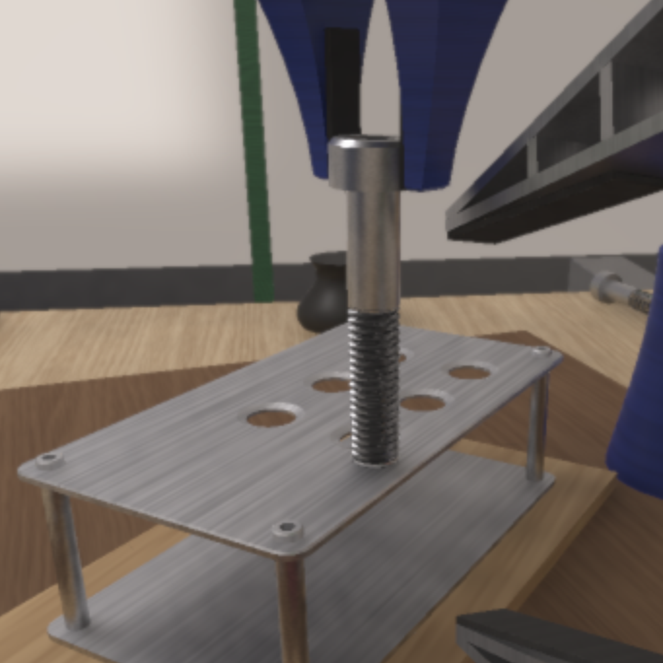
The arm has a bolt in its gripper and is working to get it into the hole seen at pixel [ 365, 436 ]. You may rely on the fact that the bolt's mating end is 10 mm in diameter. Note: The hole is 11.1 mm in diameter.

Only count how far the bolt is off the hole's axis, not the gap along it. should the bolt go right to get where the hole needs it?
no

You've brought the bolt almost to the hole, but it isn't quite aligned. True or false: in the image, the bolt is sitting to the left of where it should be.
False

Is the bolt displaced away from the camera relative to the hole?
No
